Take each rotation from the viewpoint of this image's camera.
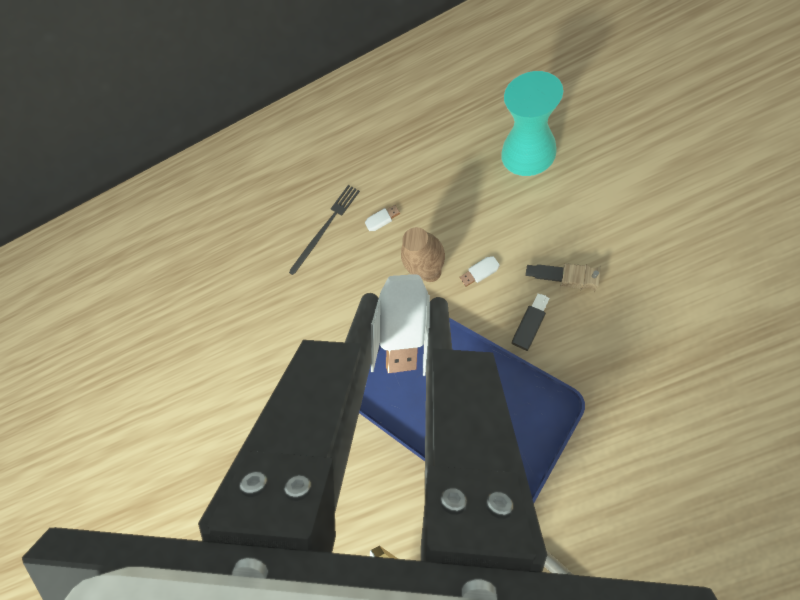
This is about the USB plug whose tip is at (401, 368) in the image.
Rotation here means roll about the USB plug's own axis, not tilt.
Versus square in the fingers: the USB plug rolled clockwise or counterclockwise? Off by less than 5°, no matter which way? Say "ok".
counterclockwise
